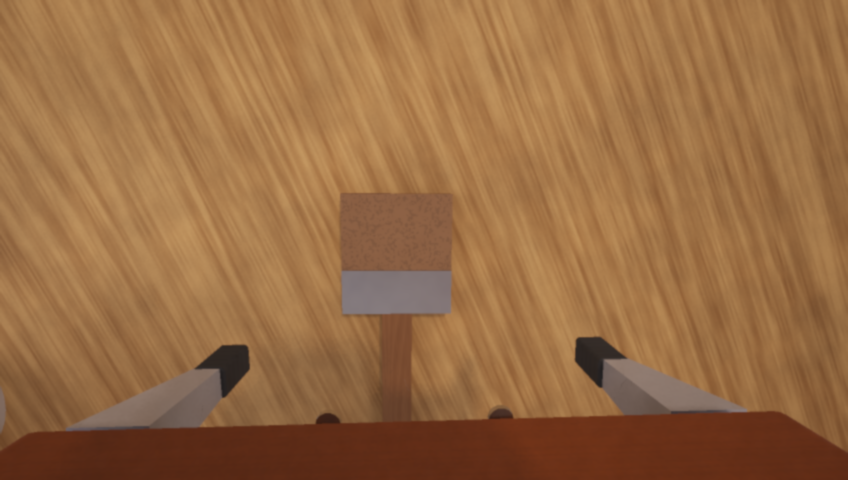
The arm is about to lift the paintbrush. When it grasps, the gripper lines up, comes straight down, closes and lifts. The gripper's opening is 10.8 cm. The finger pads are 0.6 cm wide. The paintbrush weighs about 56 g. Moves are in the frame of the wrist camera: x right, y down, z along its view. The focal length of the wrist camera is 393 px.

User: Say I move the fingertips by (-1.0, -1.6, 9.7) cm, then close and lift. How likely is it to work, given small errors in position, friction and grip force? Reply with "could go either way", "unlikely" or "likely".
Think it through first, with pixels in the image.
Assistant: Open fingertips: (307, 278) and (493, 275)
Their height above the table: 1.6 cm
Way in: clear.
Between the pads: nothing. They close 0.3 cm short of it.
Answer: unlikely

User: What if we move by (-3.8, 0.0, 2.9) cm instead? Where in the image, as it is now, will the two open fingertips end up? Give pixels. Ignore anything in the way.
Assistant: (187, 336) and (455, 330)

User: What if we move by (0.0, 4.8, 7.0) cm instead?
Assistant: (311, 410) and (522, 404)

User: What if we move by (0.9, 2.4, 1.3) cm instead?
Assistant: (289, 414) and (585, 406)

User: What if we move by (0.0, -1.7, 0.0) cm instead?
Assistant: (249, 305) and (574, 299)

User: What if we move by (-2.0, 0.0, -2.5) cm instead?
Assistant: (132, 385) and (535, 375)

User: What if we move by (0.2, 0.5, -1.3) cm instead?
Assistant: (237, 387) and (598, 378)

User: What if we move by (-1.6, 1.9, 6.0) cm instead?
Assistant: (271, 359) and (494, 354)

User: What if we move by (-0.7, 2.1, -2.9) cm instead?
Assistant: (174, 472) and (591, 458)
